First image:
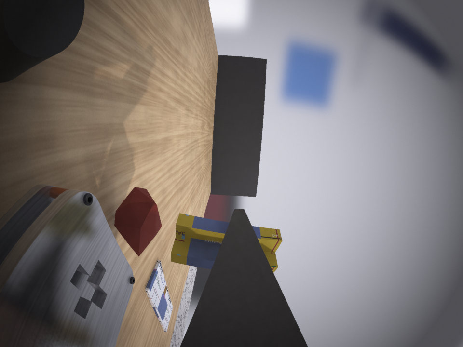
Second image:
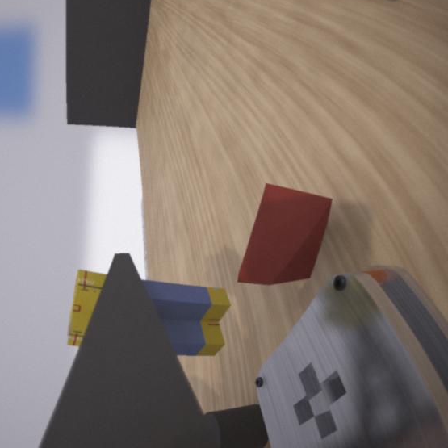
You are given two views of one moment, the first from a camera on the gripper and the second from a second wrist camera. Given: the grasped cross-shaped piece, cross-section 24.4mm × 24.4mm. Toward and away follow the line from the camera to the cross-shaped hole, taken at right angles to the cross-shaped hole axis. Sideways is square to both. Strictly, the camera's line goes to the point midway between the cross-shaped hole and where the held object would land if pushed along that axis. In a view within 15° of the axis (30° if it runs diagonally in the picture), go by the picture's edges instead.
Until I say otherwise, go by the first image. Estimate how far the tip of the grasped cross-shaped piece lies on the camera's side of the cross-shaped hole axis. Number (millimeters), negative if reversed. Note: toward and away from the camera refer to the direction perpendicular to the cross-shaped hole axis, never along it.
-18
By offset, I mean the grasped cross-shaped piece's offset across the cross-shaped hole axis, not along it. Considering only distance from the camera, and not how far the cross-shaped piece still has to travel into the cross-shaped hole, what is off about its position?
It is too far from the camera
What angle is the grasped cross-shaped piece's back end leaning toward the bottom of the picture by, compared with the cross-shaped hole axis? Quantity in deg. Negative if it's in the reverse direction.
4
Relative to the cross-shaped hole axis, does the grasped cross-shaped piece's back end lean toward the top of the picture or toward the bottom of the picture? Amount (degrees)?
down, 4°
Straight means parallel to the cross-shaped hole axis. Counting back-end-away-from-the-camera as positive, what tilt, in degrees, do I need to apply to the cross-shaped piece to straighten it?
-8 degrees
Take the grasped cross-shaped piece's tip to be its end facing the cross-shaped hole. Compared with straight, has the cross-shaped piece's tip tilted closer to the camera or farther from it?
Closer to the camera.
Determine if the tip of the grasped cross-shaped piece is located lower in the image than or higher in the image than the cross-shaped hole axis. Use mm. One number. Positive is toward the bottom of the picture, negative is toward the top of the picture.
-32
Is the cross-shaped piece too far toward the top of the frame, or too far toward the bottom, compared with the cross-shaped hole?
Too far toward the top
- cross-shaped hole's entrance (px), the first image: (90, 289)
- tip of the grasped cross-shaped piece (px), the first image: (177, 236)
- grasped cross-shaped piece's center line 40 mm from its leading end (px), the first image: (259, 249)
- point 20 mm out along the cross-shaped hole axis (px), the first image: (133, 304)
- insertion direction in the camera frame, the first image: [-1.00, -0.06, -0.02]
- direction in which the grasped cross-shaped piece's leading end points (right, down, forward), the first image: [-0.98, -0.19, -0.10]
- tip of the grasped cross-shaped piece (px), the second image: (211, 320)
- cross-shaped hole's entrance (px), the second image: (317, 400)
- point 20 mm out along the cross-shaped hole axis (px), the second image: (265, 416)
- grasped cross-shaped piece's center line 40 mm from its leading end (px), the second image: (93, 308)
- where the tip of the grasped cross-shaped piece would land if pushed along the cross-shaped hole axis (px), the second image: (281, 313)
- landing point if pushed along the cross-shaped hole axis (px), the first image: (123, 228)
